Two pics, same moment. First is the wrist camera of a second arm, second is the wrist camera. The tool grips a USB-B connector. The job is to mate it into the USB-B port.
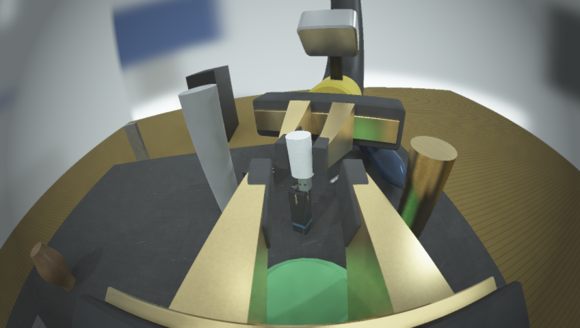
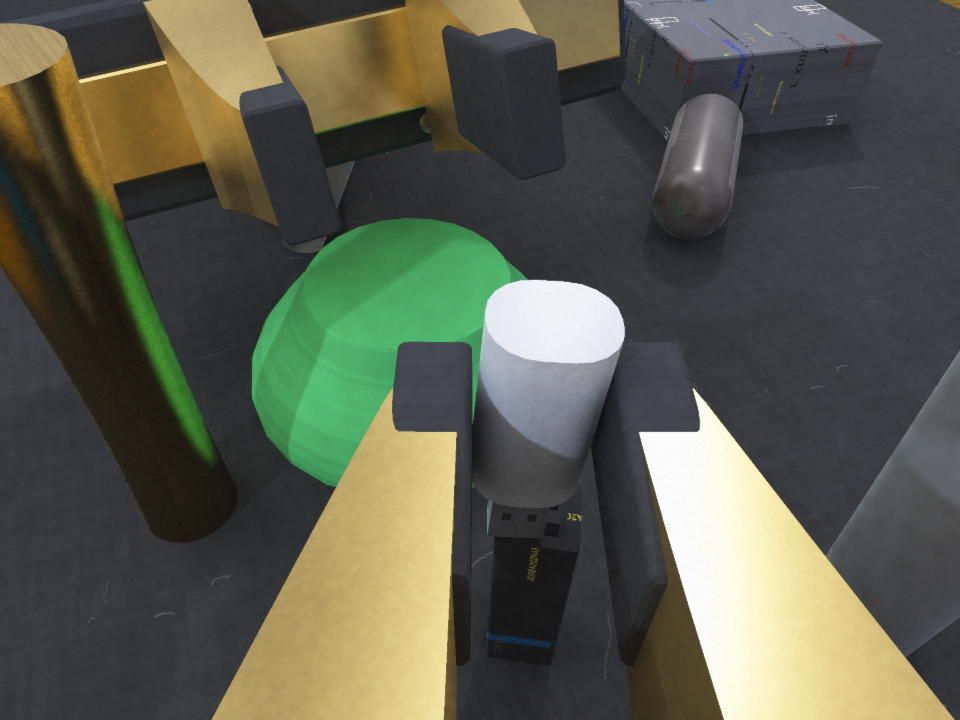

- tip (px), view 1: (305, 188)
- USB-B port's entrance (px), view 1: (299, 188)
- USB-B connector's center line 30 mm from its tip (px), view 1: (299, 149)
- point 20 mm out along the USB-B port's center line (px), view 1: (297, 164)
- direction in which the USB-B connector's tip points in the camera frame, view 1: [0.14, 0.85, 0.50]
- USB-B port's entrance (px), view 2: (539, 512)
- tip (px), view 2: (513, 516)
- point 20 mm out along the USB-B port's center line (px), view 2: (552, 427)
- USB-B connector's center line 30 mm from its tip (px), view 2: (542, 380)
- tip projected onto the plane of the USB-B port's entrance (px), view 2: (513, 517)
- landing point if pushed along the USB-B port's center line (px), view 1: (305, 188)
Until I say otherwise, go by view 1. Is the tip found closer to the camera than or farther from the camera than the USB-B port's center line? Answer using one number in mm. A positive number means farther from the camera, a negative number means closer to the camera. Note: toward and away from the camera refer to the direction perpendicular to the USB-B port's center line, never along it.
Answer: -0.5
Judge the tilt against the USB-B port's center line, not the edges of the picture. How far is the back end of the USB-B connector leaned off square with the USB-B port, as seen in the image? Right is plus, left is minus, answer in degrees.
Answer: -3°
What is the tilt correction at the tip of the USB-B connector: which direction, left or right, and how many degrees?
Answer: Left, 3°
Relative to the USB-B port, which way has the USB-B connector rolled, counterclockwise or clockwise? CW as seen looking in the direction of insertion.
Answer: counterclockwise
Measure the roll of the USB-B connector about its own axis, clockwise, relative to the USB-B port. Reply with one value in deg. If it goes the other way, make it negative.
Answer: -8
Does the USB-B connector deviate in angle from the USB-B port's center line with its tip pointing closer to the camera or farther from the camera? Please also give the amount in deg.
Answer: closer, 1°
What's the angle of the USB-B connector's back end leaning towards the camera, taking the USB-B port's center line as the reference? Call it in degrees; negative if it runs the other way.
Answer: -1
